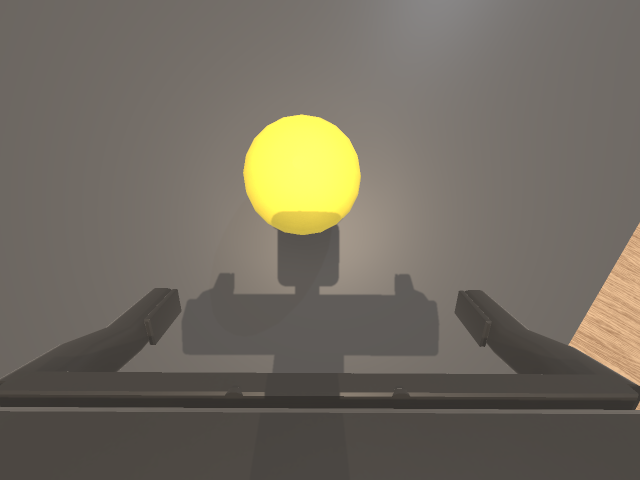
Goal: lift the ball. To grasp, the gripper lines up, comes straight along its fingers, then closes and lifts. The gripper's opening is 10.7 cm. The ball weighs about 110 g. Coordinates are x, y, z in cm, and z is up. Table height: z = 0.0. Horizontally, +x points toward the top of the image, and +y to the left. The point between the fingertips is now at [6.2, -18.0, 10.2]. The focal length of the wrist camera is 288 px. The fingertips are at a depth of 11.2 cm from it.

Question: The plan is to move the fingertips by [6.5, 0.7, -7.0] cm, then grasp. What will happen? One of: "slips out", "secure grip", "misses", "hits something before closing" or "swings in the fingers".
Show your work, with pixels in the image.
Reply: Open fingertips: [221, 172] and [391, 173]
Their height above the table: 3.2 cm
Way in: clear.
The fingers overlap it by 4.0 cm from their tips.
Width at the pads: 7.1 cm
Once gripped, the pads press on it head-on.
Weight: about 110 g
Center of mass: [302, 177]
The pads can hold that.
Answer: secure grip

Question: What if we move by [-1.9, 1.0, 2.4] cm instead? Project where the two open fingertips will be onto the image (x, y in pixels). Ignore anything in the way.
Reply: [108, 378] and [458, 380]

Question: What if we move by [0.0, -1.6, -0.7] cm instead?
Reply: [227, 295] and [486, 297]

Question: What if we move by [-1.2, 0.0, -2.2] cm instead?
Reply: [203, 315] and [433, 317]

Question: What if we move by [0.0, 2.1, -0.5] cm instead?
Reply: [135, 297] and [398, 298]

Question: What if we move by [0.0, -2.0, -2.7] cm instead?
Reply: [249, 287] and [471, 289]

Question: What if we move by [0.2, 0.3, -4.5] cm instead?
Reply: [213, 277] and [410, 279]

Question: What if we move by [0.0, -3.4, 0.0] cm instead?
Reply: [268, 299] and [544, 301]

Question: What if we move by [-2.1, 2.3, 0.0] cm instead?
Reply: [120, 354] and [396, 355]
